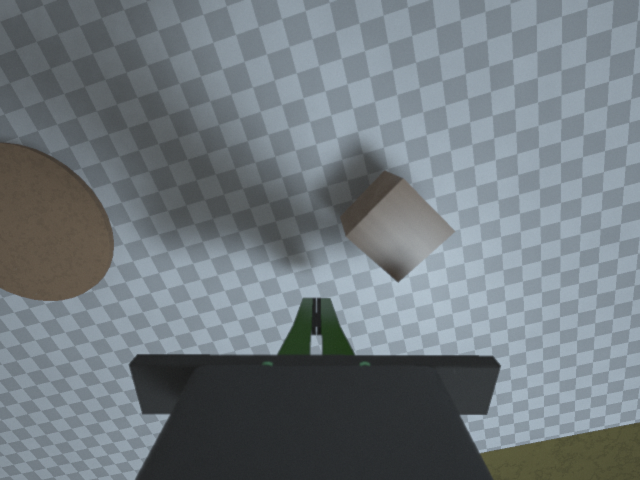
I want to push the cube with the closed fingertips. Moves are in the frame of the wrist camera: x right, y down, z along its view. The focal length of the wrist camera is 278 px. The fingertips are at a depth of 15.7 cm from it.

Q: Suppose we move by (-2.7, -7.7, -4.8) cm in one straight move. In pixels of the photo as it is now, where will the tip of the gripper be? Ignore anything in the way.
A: (246, 132)

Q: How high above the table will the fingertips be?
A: 4.4 cm

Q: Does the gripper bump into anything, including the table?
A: No
